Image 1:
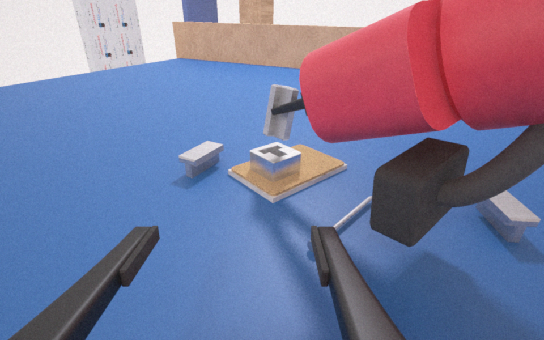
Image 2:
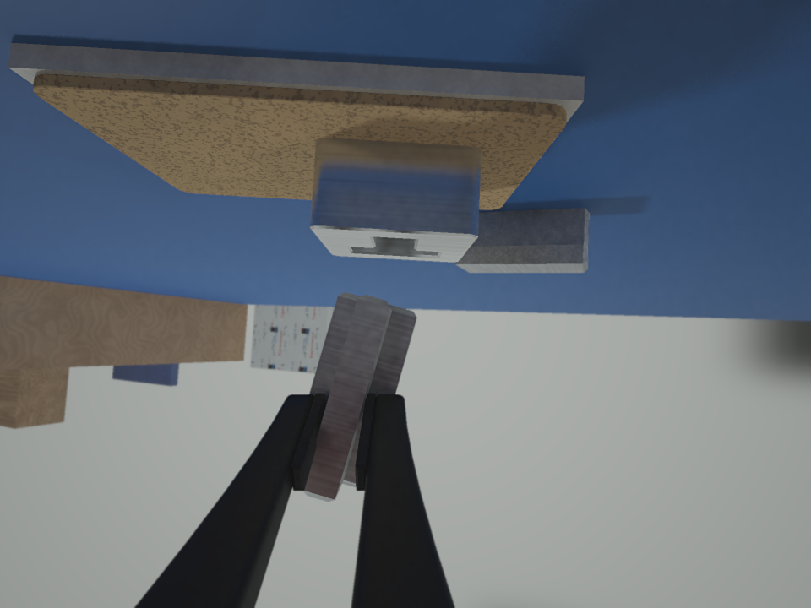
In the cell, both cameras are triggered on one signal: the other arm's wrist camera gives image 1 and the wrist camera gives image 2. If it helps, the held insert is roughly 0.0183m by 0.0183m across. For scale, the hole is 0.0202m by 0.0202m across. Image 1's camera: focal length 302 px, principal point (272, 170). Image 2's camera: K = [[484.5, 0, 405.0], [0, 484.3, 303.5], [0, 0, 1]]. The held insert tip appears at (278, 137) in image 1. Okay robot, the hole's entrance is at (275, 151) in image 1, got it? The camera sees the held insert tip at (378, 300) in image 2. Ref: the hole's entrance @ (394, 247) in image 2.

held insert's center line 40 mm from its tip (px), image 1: (287, 88)
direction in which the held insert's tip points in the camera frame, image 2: [0.27, -0.96, 0.06]
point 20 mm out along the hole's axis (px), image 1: (275, 128)
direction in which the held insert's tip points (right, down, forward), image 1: [-0.18, 0.93, 0.31]
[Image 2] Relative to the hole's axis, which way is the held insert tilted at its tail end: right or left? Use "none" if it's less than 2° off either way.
left
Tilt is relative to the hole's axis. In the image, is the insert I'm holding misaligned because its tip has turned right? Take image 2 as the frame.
Yes
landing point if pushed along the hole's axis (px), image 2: (381, 247)
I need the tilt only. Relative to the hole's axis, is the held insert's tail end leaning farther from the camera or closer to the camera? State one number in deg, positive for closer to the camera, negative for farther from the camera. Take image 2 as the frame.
-1
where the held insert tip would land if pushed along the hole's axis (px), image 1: (277, 150)
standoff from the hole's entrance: 12 mm
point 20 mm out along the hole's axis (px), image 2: (389, 339)
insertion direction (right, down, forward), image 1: [-0.01, 0.89, 0.46]
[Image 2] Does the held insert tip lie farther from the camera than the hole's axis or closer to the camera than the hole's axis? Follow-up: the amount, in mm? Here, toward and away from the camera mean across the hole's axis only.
0 mm
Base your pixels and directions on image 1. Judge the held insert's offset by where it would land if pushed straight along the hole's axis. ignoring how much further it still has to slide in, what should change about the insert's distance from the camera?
make it closer
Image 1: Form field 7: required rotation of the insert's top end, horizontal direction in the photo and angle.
Left, 9°
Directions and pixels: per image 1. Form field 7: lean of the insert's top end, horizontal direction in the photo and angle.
Right, 9°
